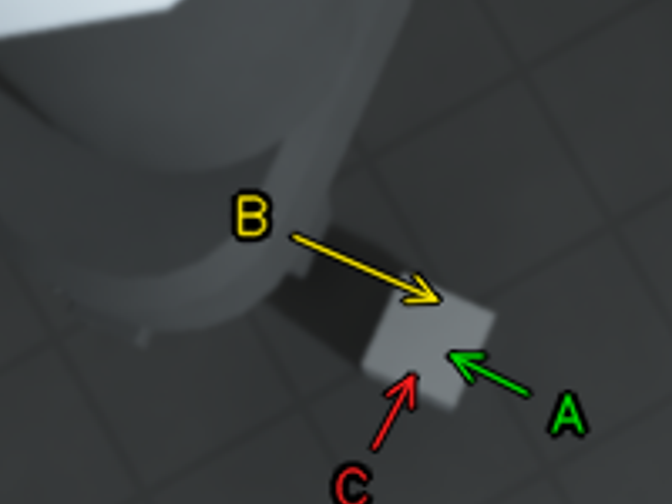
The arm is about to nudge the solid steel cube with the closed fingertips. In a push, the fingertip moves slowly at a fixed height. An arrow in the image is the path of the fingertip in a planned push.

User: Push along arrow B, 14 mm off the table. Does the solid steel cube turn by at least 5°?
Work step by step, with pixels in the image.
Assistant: The push goes from (294, 236) to (435, 299).
In the image, it goes mostly right.
The center of mass is at (428, 345).
The push's line passes above the center of mass.
Pushing right, above the center of mass, turns it clockwise.
Answer: Yes.
